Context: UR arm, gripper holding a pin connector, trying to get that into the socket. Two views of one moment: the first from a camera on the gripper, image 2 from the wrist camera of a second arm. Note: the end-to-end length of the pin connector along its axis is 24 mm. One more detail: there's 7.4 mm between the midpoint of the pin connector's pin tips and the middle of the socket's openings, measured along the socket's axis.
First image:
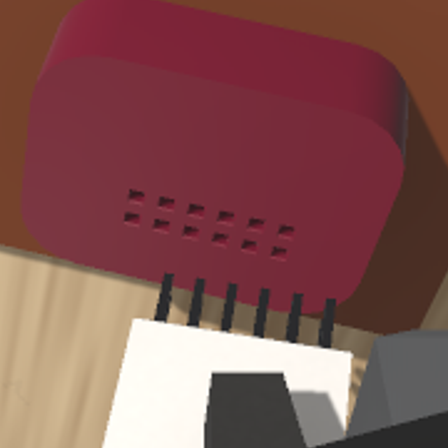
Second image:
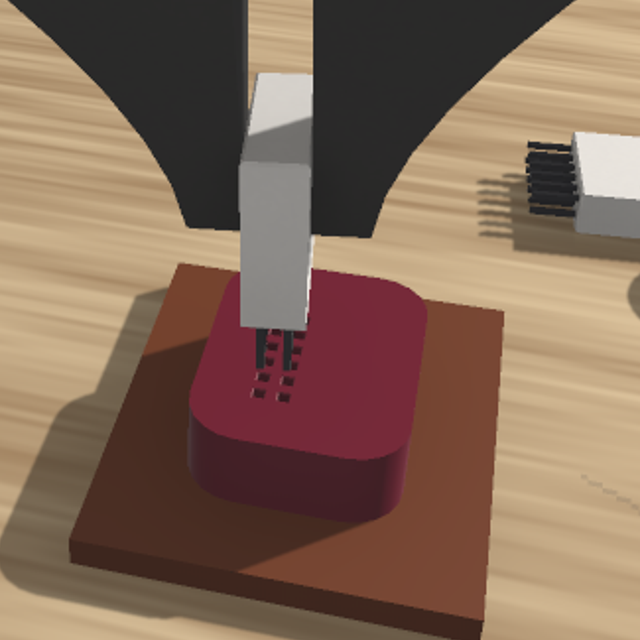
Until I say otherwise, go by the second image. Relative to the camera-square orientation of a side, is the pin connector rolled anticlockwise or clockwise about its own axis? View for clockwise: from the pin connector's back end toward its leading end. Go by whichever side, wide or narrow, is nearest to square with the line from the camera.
clockwise

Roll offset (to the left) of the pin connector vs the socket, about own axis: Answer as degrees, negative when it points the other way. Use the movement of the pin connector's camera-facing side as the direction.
-6

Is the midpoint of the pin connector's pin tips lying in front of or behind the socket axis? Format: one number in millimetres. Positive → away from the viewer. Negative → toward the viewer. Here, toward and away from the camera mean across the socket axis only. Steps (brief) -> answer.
The second image: leading end at [278, 325], socket at [281, 355]
The first image: leading end at [247, 299], socket at [208, 225]
Let g be the gap along the axis, d the offset away from the second image's camera, and s the offset to the right in the second image
s ≈ -0.5 mm
In the second image it looks 2.9 mm out along the axis: 0.76 g + 0.64 d = 2.9
In the first image it looks 4.2 mm across the axis (right is positive): -0.99 d - 0.1 s = 4.2
Solving: g = 7.3 mm, d = -4.2 mm
Answer: -4.2

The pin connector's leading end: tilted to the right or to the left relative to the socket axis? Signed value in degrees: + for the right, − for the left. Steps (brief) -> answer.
Leading end at [278, 325]
20 mm back along its center line: [281, 156]
If it were straight, that would be at [289, 155]
The difference has a component of 7.8 px to the left
At about 10.94 px/mm, that's 7.8 / 10.94 = 0.7 mm
Its back end leans asin(0.7 / 20) = 2° that way, so its leading end points to the right
Answer: 2

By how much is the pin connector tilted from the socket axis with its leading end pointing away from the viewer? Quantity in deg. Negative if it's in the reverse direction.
1

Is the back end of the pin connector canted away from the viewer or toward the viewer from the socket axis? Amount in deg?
toward, 1°

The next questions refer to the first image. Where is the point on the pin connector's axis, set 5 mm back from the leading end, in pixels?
[239, 347]

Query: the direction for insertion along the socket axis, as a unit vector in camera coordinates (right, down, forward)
[0.22, -0.73, 0.64]

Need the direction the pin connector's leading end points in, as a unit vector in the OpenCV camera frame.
[0.21, -0.76, 0.62]

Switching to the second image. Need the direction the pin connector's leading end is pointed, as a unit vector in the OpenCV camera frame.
[0.04, 0.83, 0.56]

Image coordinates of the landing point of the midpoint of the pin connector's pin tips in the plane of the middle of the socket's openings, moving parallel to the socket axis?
[275, 381]

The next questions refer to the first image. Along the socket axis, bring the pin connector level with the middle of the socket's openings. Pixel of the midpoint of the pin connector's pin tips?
[258, 236]

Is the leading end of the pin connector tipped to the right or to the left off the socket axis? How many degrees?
left, 1°

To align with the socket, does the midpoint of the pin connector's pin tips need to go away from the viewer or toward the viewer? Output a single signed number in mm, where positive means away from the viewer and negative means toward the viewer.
-0.2
